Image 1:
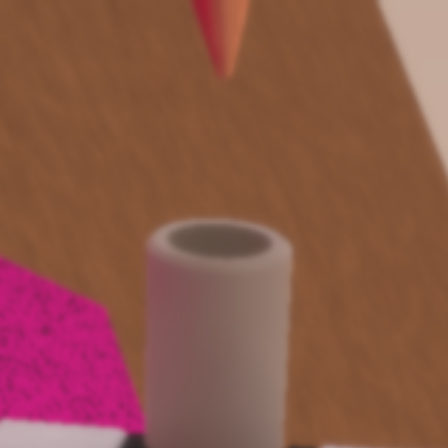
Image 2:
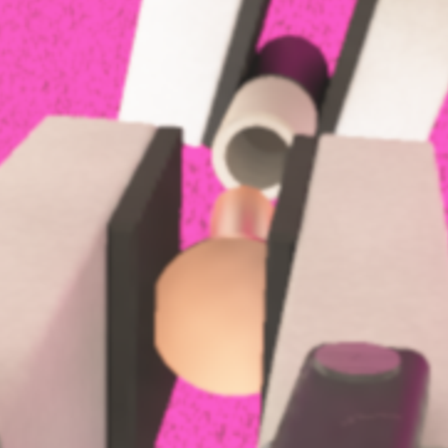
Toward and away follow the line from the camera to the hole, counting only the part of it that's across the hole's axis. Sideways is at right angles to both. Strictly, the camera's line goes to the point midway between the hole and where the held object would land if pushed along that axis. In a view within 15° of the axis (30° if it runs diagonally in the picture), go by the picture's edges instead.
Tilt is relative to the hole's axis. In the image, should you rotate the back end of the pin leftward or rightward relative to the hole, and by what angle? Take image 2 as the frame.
Leftward, 3.9°
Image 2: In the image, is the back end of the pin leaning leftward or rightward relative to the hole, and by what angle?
Rightward, 3.9°
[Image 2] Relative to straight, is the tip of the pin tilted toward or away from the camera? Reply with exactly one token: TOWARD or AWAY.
AWAY
